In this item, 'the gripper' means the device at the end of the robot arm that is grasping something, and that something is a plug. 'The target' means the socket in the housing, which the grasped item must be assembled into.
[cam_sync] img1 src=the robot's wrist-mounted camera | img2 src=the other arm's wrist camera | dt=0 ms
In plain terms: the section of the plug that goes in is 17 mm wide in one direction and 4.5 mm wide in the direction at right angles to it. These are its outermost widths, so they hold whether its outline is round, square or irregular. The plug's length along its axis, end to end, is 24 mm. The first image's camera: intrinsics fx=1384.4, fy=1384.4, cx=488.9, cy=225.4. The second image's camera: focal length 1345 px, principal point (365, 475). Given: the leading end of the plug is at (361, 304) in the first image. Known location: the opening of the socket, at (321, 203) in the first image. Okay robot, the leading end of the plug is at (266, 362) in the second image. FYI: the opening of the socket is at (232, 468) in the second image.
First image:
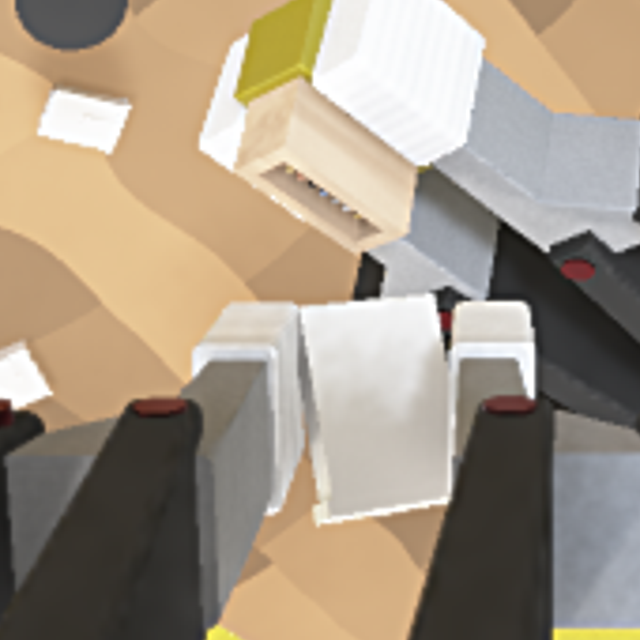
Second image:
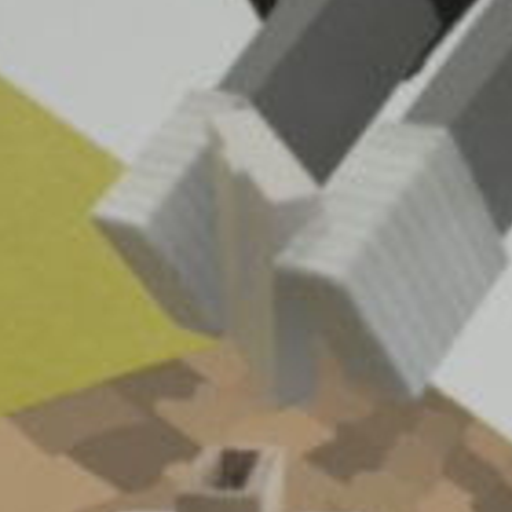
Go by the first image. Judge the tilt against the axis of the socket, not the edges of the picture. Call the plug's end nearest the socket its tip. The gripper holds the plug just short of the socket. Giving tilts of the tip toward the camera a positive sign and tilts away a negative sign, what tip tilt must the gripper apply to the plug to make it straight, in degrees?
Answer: -15°
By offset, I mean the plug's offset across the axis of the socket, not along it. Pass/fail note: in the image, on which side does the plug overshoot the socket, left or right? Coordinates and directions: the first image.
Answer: Right
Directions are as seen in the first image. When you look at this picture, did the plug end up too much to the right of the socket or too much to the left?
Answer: right
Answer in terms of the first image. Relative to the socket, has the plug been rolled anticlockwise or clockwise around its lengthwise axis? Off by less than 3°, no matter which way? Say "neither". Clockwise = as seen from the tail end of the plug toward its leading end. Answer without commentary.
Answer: anticlockwise
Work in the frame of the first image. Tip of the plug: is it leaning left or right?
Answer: Left.
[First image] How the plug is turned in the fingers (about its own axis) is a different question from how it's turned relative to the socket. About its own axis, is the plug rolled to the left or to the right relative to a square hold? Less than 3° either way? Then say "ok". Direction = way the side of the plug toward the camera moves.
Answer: right
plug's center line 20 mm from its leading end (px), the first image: (392, 471)
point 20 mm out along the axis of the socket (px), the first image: (293, 345)
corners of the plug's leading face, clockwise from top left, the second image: (220, 324), (259, 316), (316, 402), (275, 412)
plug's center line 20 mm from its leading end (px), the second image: (262, 193)
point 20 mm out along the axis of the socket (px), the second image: (230, 290)
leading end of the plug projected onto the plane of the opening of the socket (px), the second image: (267, 481)
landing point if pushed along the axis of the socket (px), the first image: (377, 213)
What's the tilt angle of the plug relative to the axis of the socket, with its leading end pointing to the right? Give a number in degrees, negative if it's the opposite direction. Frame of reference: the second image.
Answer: 1
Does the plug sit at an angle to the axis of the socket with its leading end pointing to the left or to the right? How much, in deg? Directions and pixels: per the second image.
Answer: right, 1°
